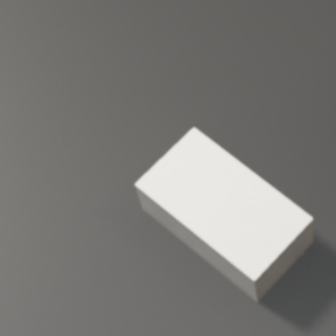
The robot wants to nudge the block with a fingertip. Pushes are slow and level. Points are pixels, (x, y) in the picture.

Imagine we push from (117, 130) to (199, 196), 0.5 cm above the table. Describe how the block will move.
It slides along with almost no turn.
